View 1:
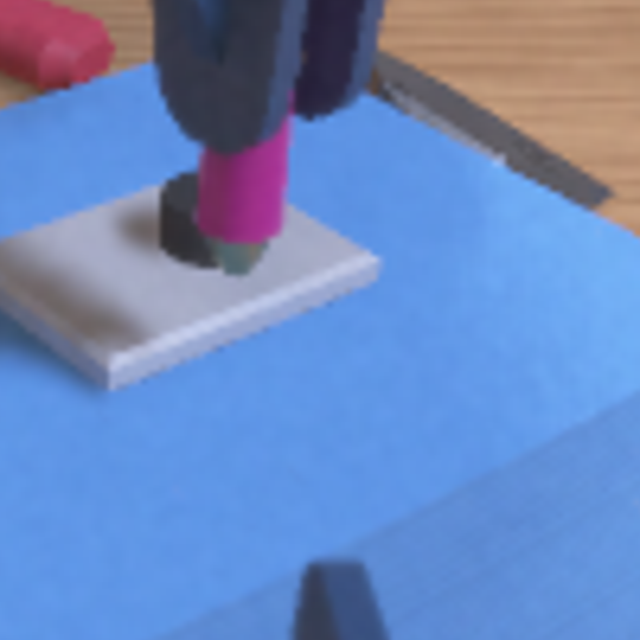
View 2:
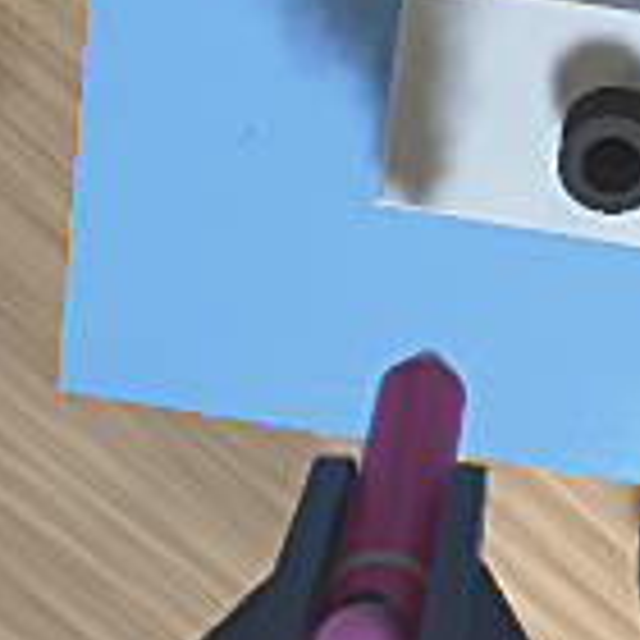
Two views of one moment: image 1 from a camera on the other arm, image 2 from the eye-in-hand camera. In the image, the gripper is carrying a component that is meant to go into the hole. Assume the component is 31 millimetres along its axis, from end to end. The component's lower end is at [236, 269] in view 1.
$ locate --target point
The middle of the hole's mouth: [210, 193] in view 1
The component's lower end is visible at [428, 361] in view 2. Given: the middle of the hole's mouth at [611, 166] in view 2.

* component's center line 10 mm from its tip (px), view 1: [243, 168]
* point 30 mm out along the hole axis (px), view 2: [596, 391]
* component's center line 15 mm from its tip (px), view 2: [404, 482]
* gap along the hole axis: 5 mm
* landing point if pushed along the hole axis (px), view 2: [436, 325]
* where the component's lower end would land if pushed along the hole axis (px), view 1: [233, 318]
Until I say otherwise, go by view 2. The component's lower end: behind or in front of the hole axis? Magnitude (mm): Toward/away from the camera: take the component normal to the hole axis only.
19 mm behind
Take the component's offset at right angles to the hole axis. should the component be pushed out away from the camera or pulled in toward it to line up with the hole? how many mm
pulled in toward the camera, 19 mm
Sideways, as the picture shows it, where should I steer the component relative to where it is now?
Further right
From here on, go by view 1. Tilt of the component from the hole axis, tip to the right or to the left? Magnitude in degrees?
0°
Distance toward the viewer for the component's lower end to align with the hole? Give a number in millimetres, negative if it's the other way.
-22
